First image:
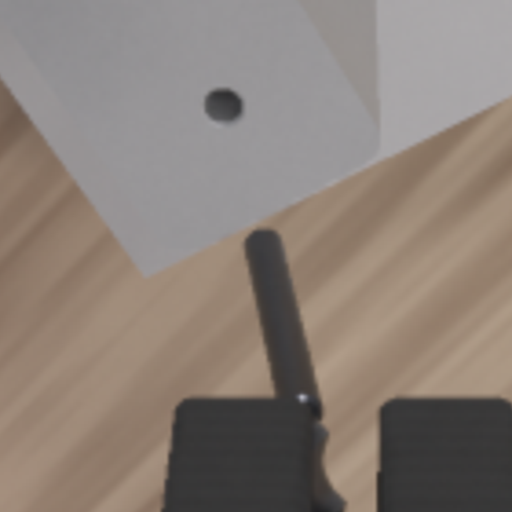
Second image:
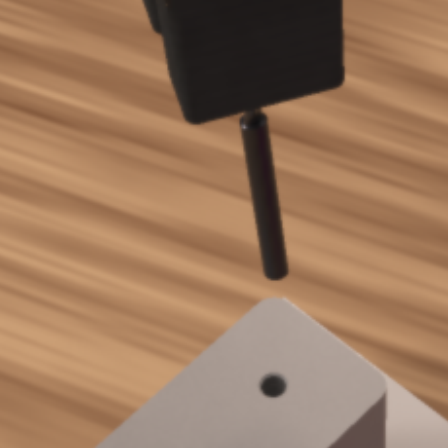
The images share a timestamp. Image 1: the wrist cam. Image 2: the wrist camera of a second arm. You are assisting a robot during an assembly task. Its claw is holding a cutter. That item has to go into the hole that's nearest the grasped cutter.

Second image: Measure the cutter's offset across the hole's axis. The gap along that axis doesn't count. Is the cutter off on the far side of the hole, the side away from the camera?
Yes
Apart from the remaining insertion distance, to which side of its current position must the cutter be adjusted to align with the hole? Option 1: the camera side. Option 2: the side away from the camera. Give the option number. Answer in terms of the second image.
1
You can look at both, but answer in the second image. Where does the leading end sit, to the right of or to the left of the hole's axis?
right
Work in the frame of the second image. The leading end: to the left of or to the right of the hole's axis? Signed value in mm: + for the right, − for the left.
1.9
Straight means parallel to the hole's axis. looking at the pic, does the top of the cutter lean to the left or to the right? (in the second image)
left
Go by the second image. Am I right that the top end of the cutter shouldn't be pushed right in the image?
No
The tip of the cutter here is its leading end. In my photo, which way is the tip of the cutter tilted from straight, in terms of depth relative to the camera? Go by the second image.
Toward the camera
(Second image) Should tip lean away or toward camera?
away
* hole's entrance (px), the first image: (222, 107)
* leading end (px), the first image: (262, 243)
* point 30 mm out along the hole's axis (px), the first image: (200, 294)
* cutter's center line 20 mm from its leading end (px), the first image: (295, 386)
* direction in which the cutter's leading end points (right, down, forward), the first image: [-0.15, -0.48, 0.86]
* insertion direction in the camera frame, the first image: [0.00, -0.49, 0.87]
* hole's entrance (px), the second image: (273, 385)
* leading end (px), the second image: (276, 273)
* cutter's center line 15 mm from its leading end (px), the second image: (262, 178)
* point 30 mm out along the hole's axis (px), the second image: (256, 242)
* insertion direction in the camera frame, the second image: [0.04, 0.45, 0.89]
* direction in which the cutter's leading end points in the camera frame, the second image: [0.08, 0.57, 0.82]
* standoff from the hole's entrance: 18.0 mm
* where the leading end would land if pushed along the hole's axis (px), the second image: (284, 355)
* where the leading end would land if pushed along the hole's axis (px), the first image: (270, 136)
